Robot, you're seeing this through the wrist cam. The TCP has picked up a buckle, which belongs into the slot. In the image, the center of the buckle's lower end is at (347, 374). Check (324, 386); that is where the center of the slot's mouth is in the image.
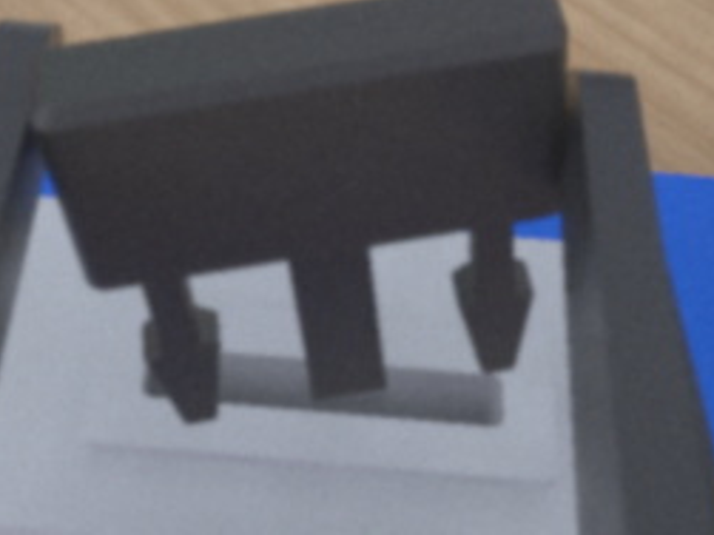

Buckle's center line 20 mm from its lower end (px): (325, 234)
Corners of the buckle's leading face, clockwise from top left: (179, 380), (507, 325), (518, 369), (182, 426)
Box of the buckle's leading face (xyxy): [179, 325, 518, 426]
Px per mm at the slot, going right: 11.4
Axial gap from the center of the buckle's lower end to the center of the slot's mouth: 8 mm
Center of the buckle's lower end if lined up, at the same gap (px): (329, 338)
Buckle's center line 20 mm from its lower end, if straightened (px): (366, 236)
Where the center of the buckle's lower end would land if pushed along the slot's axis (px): (340, 421)

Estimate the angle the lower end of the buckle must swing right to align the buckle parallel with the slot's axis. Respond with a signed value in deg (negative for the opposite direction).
-9

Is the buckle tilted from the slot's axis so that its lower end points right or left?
Right

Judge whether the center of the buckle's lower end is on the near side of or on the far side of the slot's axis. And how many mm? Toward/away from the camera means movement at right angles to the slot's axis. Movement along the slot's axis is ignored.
3 mm to the near side

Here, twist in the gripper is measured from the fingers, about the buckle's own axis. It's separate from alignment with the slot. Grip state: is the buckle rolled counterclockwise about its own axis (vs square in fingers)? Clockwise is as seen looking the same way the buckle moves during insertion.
Yes

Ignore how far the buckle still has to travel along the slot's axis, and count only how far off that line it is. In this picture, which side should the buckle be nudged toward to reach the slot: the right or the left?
It should be nudged toward the left.

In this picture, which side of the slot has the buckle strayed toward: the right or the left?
It has strayed toward the right.

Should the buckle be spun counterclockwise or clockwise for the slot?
Clockwise

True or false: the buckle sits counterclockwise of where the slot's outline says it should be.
True.
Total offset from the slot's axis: 4 mm
